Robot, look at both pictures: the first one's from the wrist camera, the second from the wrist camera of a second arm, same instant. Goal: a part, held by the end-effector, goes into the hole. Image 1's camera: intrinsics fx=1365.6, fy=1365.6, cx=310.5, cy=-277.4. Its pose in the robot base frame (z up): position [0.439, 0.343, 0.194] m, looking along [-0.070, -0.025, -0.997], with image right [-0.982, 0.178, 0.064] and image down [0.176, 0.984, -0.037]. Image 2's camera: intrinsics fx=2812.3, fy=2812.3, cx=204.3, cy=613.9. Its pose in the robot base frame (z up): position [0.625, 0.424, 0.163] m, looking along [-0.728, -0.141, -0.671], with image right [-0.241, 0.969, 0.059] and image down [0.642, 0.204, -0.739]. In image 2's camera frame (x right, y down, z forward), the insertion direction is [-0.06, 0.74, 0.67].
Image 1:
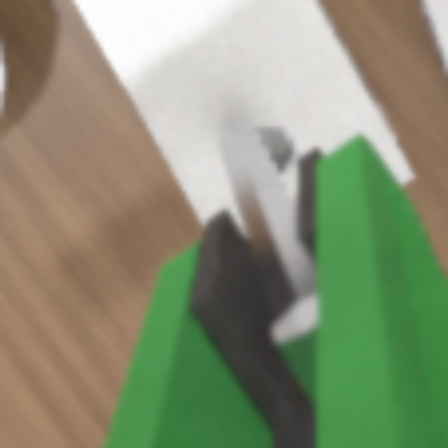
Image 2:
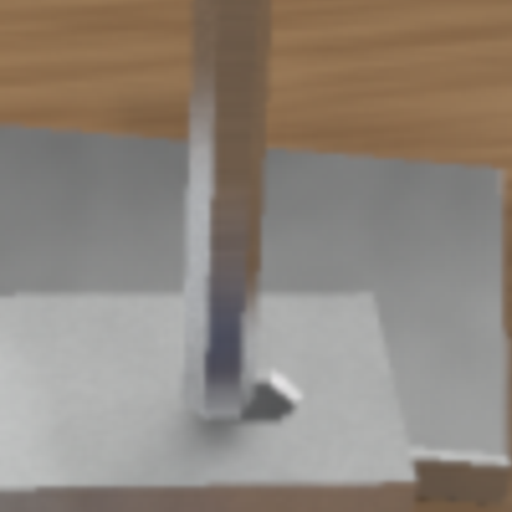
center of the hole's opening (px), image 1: (268, 154)
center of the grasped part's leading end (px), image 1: (240, 142)
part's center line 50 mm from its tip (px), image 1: (286, 254)
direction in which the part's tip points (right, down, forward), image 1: [-0.13, 0.10, 0.99]
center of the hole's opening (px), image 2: (255, 396)
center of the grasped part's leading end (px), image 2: (218, 403)
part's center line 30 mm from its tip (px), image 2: (230, 69)
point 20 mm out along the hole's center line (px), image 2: (273, 195)
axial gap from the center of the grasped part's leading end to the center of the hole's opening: 1.1 mm
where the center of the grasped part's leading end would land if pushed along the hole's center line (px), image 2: (217, 413)
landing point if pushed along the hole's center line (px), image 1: (240, 139)
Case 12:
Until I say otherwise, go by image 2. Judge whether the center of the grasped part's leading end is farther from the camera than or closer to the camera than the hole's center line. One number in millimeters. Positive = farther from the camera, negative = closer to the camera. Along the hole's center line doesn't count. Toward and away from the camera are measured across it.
-2.7
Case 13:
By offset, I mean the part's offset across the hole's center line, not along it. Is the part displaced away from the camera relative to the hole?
No
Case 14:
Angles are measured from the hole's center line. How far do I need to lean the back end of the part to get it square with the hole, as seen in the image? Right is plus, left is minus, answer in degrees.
2°
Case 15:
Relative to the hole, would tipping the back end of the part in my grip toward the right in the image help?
Yes
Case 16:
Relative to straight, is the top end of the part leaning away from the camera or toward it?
It leans 5 degrees away from the camera.
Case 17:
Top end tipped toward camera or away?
away
